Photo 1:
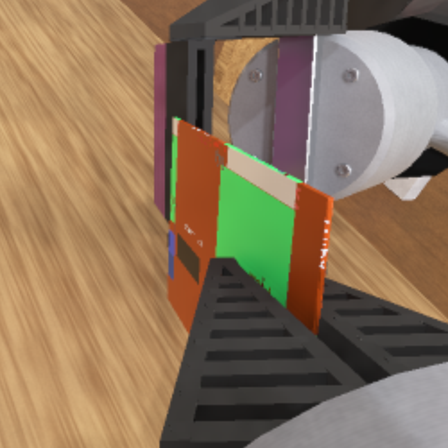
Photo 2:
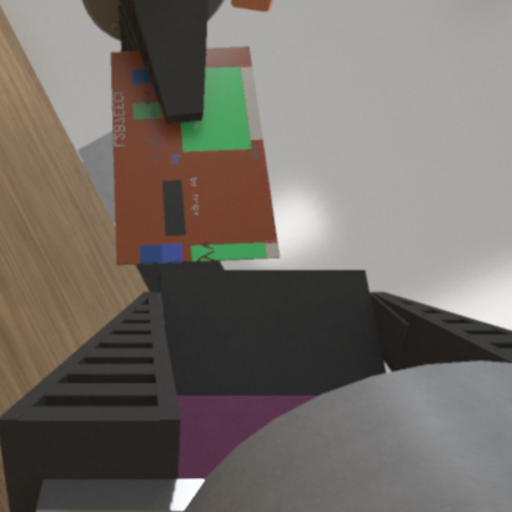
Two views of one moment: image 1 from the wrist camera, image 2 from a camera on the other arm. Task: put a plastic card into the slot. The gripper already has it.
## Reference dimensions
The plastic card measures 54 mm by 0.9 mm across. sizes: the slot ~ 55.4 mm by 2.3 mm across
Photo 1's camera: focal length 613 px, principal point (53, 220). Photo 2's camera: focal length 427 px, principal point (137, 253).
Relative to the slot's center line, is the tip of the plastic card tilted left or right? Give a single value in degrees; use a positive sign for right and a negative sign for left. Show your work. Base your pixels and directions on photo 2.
Tip at (198, 261)
50 mm back along its center line: (186, 129)
If it were straight, that would be at (191, 135)
The difference has a component of 3.4 px left
At about 2.74 px/mm, that's 3.4 / 2.74 = 1.2 mm
Its back end leans asin(1.2 / 50) = 1° that way, so its tip points right
Answer: 1
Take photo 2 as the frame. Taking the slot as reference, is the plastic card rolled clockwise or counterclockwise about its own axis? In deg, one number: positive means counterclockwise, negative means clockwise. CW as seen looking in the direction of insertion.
-1
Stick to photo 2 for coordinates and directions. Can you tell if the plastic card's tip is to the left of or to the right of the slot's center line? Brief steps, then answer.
Tip at (198, 261), slot at (259, 273)
Gap along the axis ≈ 7.2 mm
Pushed straight in, it lands at (199, 282)
Its miss has a component of 60.7 px left
Scale that way ≈ 3.26 px/mm
Offset = 60.7 / 3.26 = 18.6 mm
Answer: left
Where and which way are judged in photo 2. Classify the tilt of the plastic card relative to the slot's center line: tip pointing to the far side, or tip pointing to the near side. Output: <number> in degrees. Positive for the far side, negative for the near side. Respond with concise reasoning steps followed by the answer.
Tip at (198, 261)
50 mm back along its center line: (186, 129)
If it were straight, that would be at (191, 135)
The difference has a component of 6.4 px to the near side
At about 1.68 px/mm, that's 6.4 / 1.68 = 3.8 mm
Its back end leans asin(3.8 / 50) = 4° that way, so its tip points to the far side
Answer: 4
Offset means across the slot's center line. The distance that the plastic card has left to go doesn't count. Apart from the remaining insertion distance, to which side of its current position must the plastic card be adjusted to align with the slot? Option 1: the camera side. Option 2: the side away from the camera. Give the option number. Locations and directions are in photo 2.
1
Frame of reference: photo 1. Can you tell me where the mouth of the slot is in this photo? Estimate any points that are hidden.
(199, 147)
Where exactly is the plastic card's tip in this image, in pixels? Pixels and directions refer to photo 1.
(171, 211)
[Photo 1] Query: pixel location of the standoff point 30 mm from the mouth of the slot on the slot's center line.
(226, 165)
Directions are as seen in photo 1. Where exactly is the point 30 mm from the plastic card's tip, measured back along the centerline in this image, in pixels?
(202, 246)
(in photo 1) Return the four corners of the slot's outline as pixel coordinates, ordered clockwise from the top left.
(197, 50), (205, 49), (200, 238), (193, 238)
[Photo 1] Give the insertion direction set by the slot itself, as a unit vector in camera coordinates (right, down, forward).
[0.00, -0.26, 0.97]
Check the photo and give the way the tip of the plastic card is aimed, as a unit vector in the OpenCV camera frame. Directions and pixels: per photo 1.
[-0.07, -0.29, 0.95]
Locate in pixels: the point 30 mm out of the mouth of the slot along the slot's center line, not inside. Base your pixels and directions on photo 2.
(250, 186)
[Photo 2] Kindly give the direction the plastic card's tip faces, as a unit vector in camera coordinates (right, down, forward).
[0.04, 0.95, -0.30]
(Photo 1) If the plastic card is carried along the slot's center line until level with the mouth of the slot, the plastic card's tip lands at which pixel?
(167, 205)
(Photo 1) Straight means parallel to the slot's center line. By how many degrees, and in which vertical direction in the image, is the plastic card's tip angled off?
2° up
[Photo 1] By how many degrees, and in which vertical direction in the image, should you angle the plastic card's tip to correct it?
2° down
